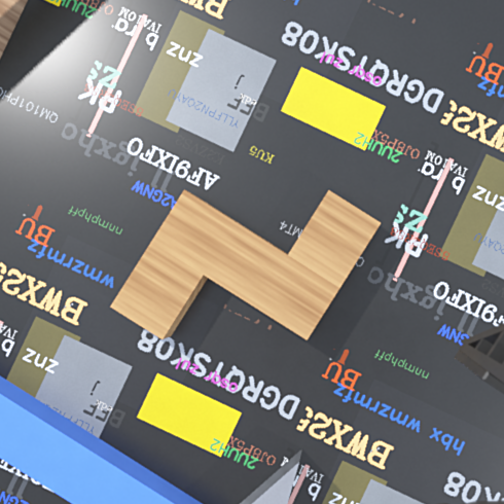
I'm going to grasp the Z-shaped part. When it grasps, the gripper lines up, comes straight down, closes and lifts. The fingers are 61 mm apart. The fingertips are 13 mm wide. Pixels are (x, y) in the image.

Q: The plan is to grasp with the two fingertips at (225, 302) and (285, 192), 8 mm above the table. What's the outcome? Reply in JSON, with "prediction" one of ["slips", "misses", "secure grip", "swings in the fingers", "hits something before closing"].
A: {"prediction": "secure grip"}
